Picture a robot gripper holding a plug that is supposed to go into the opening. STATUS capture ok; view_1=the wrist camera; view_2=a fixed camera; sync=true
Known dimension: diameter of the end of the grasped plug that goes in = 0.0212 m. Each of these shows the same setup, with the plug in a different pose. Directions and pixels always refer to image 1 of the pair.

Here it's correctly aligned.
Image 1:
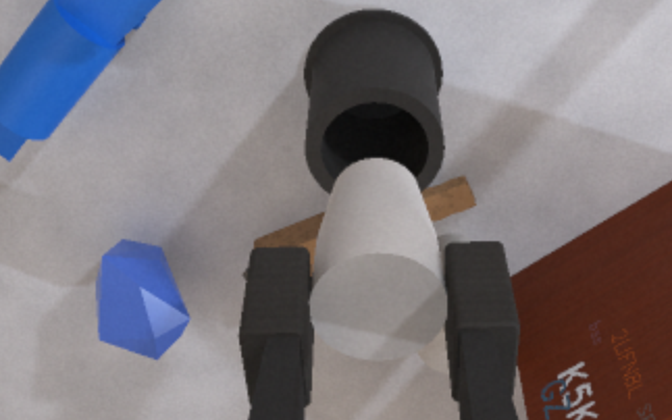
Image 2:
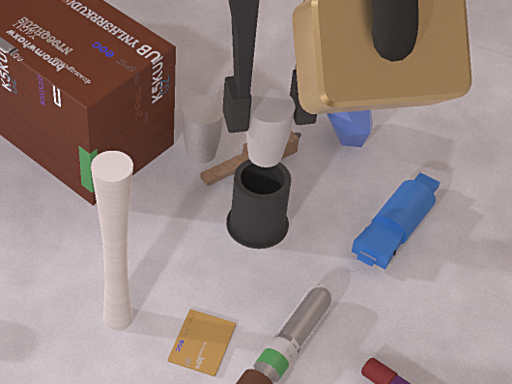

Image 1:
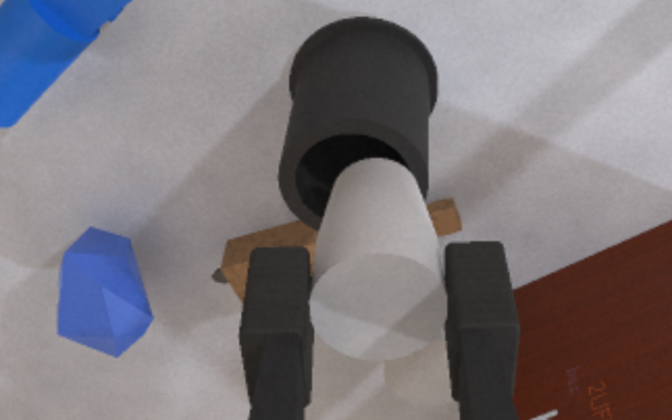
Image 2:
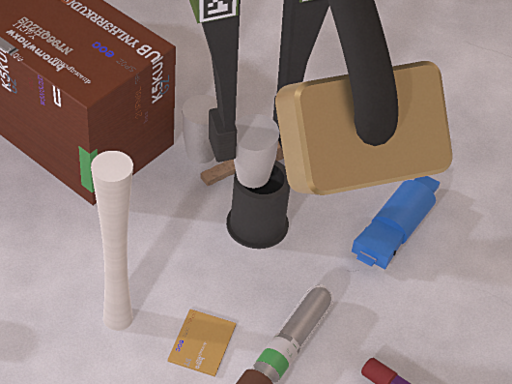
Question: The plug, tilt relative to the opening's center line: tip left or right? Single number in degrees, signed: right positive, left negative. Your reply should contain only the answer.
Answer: -2.8
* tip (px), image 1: (375, 195)
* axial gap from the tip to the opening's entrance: 1 mm
